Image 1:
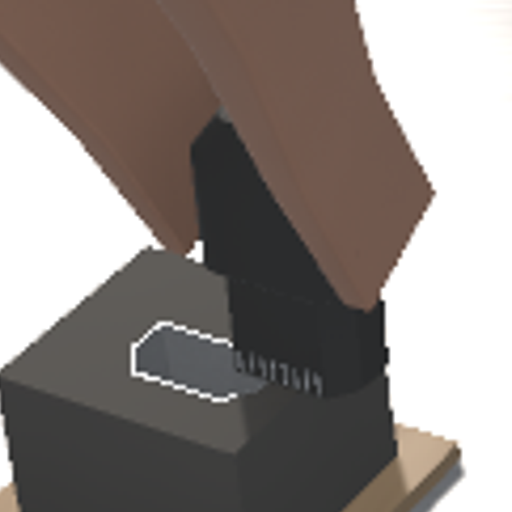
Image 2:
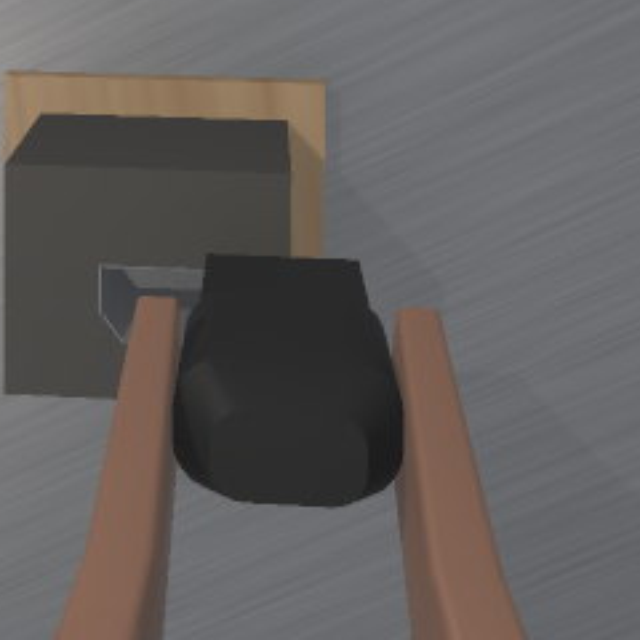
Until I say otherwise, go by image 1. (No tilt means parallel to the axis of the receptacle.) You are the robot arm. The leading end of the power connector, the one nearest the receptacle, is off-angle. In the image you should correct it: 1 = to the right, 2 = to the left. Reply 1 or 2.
1
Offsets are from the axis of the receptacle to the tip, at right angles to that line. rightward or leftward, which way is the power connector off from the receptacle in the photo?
rightward
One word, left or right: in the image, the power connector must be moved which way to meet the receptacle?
left
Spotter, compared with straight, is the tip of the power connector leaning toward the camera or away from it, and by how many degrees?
Toward the camera, 2.4°
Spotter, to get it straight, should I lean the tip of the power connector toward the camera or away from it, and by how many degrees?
Away from the camera, 2.4°
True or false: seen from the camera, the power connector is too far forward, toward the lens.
True
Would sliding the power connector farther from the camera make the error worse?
No
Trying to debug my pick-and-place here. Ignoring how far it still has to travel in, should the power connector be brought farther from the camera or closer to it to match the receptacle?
Farther
